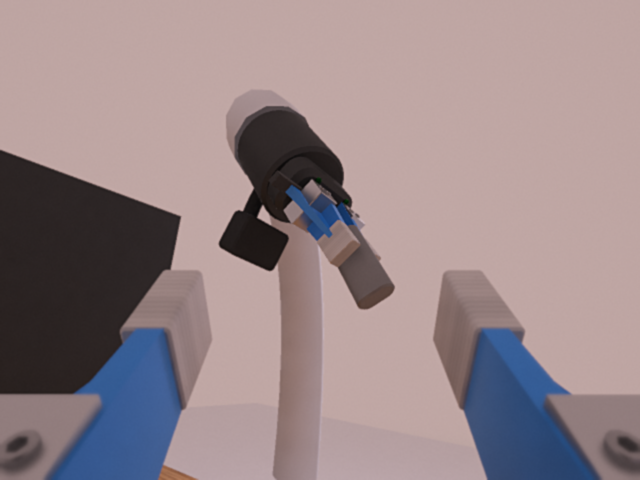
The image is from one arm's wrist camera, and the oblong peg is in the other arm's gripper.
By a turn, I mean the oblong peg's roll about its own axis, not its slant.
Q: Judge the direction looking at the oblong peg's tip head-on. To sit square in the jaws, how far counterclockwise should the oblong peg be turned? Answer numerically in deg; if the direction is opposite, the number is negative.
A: 11
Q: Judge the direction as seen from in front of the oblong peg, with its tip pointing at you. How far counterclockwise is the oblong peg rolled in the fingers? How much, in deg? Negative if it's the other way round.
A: -11
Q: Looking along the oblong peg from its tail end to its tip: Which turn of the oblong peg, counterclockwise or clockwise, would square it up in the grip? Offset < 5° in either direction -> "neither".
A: Clockwise
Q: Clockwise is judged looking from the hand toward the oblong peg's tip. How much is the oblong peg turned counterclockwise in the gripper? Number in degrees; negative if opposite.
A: 11
